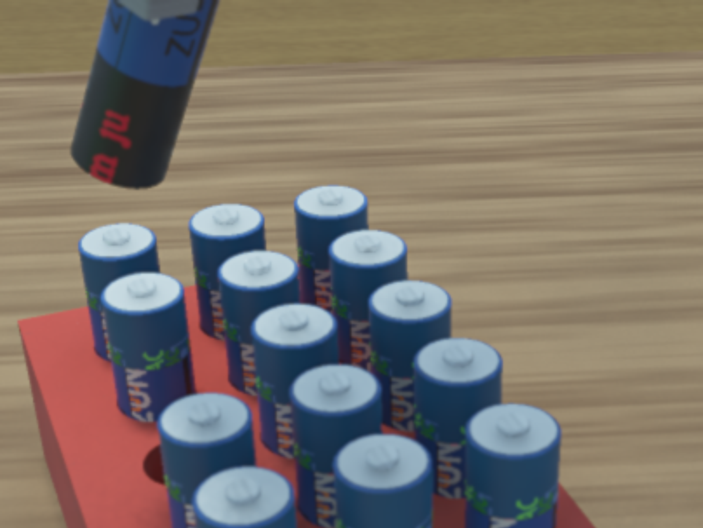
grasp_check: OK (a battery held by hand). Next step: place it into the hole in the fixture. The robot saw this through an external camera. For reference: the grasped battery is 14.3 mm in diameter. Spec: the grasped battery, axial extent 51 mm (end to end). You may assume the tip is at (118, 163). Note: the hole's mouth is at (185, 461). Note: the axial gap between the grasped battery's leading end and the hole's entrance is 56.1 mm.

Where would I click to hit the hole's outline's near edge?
(189, 486)
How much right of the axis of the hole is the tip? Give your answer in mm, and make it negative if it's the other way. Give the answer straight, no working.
-4.3
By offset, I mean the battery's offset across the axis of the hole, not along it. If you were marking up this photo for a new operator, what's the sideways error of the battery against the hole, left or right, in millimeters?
Left, 4.3 mm
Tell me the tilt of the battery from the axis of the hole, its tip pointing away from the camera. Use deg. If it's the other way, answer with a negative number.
8
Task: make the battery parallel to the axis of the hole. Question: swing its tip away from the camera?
No
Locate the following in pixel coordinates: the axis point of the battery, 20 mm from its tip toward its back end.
(152, 43)
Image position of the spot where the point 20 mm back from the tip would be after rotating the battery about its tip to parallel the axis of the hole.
(99, 31)
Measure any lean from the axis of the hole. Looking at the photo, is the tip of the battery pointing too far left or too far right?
It's pointing too far left.
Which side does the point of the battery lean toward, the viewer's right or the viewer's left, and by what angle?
The viewer's left, 21°
